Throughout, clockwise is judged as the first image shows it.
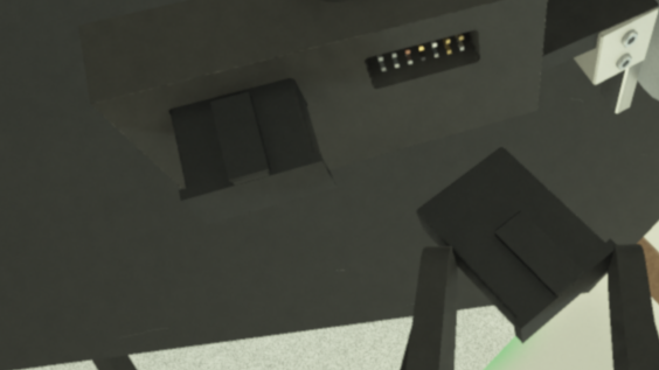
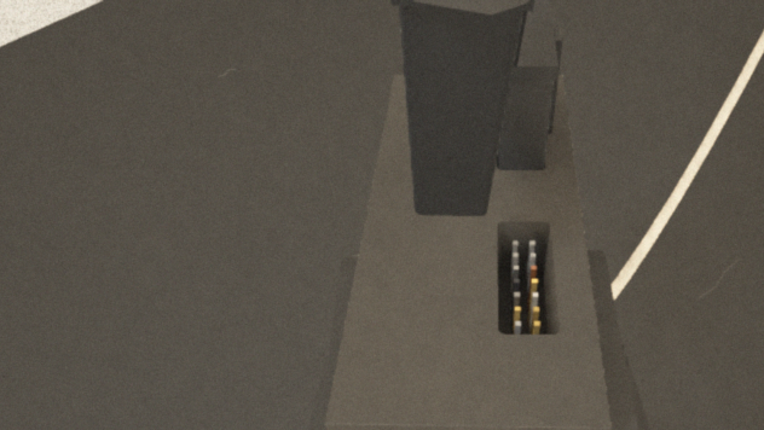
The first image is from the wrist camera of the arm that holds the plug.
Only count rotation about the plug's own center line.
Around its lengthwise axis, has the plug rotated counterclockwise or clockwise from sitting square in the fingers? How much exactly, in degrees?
Counterclockwise, 1°
